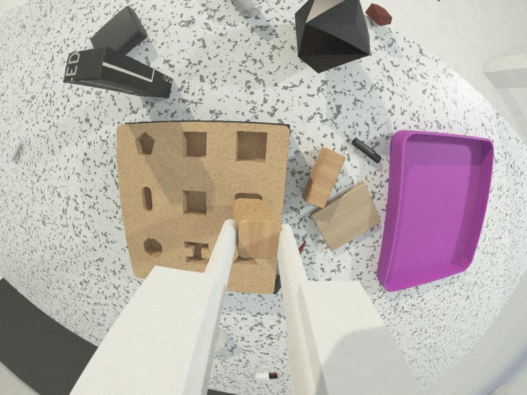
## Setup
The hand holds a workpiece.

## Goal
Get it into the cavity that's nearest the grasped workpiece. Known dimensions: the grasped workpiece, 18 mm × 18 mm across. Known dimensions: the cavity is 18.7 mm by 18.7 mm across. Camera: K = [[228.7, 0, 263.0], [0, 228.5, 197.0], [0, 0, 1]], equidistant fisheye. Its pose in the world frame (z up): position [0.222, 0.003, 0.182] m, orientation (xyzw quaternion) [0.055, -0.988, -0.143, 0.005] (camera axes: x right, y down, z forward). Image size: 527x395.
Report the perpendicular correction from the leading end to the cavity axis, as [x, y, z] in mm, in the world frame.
[1.0, 0.1, 0.0]
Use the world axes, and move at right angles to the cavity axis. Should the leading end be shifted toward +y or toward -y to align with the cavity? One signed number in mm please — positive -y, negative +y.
-0.1
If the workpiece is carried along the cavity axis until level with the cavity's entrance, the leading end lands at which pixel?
[249, 206]
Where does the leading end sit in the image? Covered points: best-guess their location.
[248, 212]
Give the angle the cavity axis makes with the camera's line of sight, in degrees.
19.3
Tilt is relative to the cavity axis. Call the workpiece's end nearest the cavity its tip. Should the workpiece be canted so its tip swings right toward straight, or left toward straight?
Right
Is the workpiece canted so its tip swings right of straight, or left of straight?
Left
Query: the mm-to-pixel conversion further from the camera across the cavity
1.4
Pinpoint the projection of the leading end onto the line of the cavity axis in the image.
[246, 212]
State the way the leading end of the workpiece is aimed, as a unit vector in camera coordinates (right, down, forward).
[-0.17, -0.21, 0.96]
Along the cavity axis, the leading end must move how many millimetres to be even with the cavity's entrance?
11.3 mm
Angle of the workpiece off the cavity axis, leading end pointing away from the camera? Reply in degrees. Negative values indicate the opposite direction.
6.4
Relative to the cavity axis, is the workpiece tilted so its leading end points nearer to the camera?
no
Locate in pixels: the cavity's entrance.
[247, 206]
